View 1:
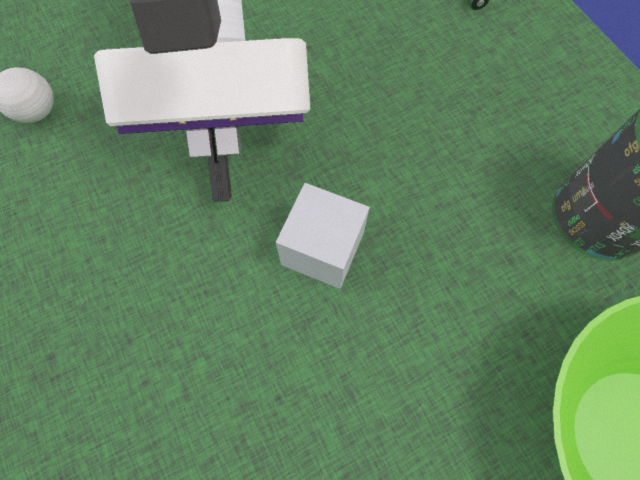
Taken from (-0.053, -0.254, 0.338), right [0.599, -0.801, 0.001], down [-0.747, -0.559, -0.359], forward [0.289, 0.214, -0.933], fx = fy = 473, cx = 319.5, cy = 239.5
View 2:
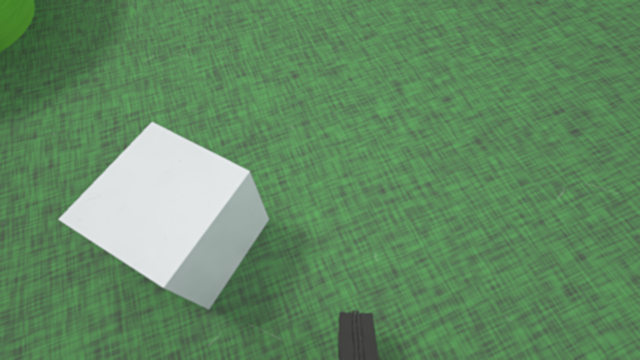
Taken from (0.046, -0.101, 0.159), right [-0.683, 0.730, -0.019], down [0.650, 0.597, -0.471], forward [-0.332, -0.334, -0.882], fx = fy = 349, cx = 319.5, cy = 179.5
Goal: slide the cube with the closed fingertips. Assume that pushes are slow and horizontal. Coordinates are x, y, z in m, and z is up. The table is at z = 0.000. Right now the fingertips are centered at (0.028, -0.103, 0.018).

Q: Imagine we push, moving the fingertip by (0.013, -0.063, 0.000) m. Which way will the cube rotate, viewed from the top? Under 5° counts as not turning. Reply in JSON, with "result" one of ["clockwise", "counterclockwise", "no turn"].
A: {"result": "no turn"}

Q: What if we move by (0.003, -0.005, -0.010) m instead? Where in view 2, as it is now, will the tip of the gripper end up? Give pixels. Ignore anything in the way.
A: (338, 325)

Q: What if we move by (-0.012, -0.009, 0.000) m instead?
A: (356, 283)

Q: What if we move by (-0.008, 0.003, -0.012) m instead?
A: (371, 316)

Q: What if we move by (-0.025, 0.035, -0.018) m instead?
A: (455, 344)
